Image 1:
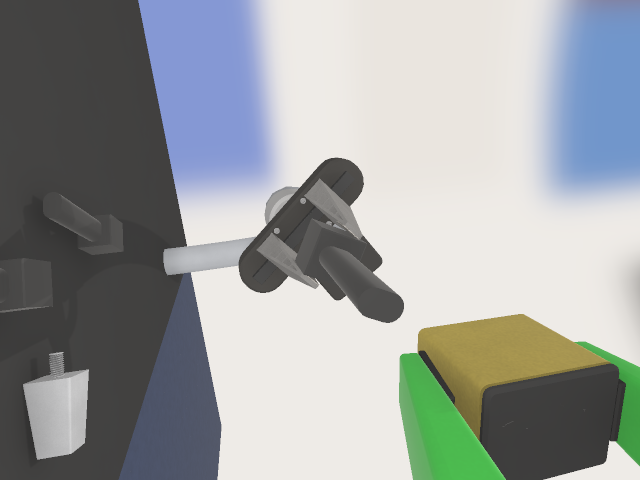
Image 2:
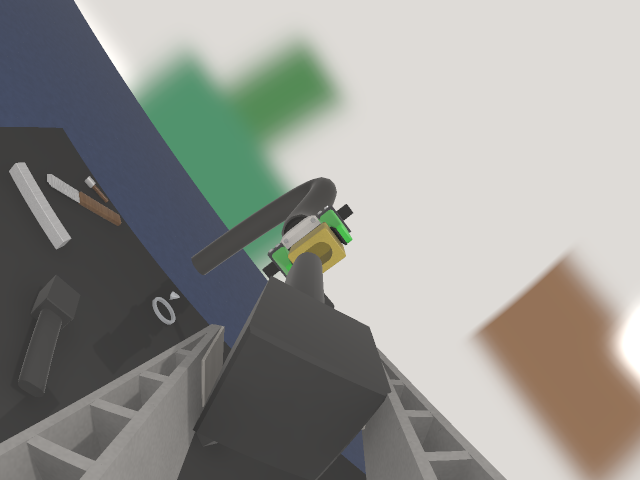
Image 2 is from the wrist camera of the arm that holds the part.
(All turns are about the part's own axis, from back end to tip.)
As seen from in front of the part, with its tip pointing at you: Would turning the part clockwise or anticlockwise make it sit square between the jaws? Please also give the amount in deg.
Clockwise, 21 deg
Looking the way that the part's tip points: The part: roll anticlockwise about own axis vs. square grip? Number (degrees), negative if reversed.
-21
